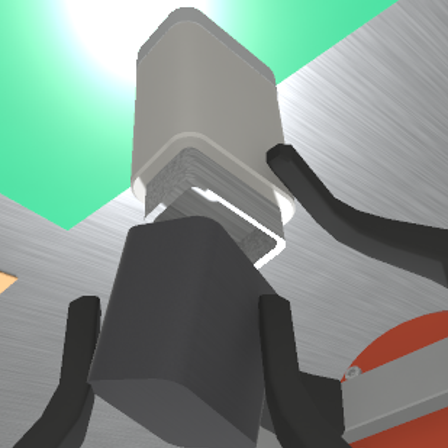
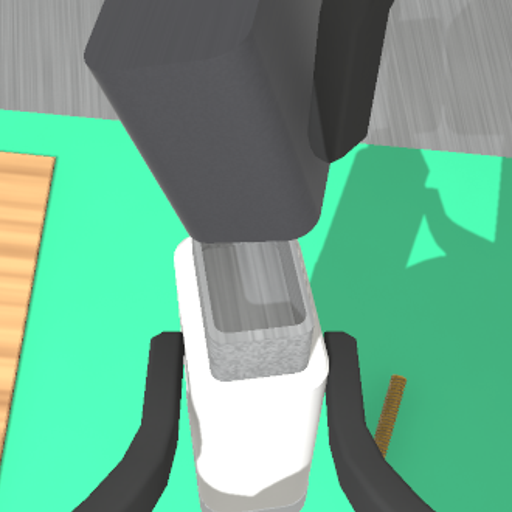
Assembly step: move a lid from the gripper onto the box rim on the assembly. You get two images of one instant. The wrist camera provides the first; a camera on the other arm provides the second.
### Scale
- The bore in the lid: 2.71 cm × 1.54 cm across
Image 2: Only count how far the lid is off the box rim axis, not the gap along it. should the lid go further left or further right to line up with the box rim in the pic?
further left

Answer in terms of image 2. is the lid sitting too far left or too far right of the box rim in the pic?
too far right

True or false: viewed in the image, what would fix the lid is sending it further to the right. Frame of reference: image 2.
False

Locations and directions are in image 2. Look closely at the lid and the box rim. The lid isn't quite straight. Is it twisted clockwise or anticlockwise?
clockwise

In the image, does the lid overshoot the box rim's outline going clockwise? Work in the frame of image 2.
Yes.

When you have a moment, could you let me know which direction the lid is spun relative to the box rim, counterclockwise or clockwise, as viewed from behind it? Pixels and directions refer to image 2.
Clockwise

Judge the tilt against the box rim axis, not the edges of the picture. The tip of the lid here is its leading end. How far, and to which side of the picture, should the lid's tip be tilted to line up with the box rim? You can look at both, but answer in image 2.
18° to the left

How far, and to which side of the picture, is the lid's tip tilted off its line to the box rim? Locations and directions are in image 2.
18° to the right

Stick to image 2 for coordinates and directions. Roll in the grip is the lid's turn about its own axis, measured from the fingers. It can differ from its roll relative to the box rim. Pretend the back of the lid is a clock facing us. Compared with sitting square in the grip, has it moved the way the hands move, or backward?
It has moved backward, 30°.

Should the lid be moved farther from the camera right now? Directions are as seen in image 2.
No

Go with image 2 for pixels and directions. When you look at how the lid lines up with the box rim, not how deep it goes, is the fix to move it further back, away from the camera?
No

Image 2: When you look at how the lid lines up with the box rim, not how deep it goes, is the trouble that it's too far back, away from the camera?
Yes

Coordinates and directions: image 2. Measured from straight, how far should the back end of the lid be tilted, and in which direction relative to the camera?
4°, away from the camera

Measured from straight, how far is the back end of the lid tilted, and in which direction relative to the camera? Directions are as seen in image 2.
4°, toward the camera

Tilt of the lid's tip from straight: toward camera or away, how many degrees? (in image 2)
Away, 4°
